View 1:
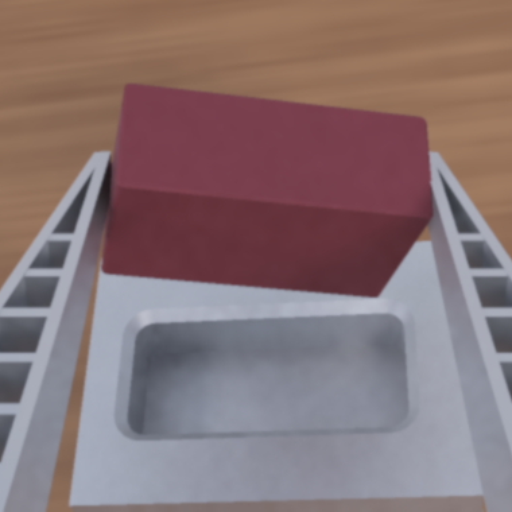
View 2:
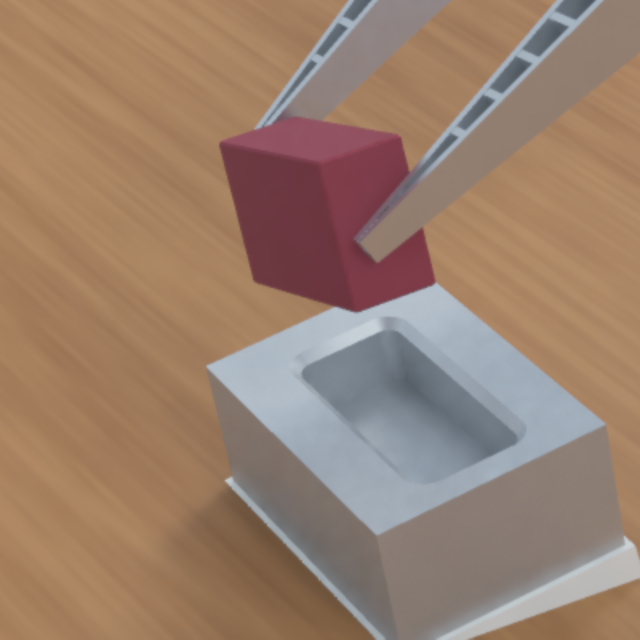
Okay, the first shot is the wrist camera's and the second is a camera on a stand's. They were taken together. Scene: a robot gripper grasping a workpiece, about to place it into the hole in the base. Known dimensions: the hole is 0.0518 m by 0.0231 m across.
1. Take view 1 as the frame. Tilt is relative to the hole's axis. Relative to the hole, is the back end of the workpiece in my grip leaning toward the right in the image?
Yes

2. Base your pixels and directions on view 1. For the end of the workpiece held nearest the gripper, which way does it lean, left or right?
right

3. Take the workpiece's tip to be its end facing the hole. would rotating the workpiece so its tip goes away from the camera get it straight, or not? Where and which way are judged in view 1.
no

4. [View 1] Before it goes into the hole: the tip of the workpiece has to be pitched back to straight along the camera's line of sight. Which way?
Toward the lens

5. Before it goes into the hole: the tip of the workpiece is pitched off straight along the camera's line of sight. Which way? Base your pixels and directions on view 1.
Away from the lens

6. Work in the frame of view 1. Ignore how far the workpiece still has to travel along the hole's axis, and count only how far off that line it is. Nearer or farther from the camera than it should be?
farther

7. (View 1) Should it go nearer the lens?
Yes

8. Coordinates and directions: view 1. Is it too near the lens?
No

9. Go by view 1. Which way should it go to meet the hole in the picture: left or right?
Left

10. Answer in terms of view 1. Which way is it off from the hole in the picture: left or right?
Right

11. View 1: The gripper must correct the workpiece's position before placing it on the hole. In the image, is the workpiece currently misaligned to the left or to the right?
To the right
